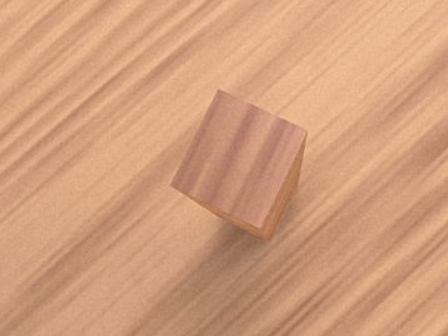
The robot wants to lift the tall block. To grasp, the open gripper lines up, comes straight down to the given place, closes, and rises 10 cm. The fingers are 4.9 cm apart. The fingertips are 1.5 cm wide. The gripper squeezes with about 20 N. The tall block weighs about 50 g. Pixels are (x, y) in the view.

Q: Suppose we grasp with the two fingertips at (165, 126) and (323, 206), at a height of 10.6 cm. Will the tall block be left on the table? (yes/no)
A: no
